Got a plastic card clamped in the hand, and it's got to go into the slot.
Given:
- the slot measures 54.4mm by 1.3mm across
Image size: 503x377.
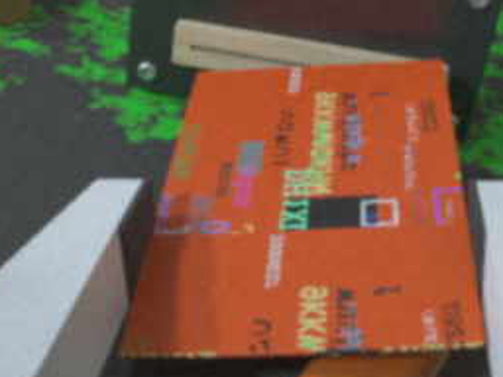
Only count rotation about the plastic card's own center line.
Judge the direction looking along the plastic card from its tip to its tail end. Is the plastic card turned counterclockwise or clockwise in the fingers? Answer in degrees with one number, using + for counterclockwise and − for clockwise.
-2.3
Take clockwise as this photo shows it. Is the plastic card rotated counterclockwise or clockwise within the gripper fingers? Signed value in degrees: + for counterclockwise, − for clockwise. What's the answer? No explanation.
2.3
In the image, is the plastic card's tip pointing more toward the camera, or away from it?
away
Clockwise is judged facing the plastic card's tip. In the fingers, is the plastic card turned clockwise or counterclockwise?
clockwise
